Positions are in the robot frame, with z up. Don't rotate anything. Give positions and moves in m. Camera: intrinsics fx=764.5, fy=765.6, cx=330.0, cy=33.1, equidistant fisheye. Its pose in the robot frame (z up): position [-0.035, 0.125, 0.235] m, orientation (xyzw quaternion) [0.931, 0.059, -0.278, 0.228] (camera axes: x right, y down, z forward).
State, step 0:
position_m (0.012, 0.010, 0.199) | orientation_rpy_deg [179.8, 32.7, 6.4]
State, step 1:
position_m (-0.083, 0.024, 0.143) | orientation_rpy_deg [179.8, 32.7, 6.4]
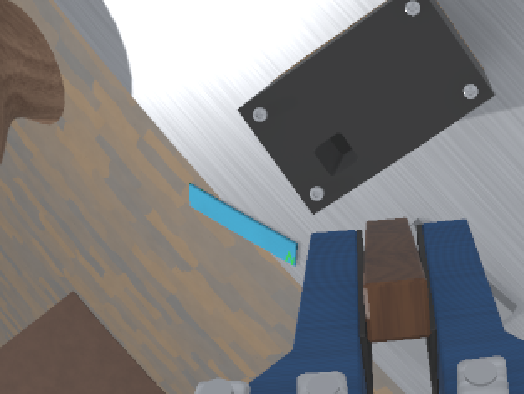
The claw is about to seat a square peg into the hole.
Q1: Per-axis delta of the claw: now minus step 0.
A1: (-0.095, 0.014, -0.056)
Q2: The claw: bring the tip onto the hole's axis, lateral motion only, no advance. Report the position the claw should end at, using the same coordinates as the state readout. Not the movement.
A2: (-0.102, 0.024, 0.152)
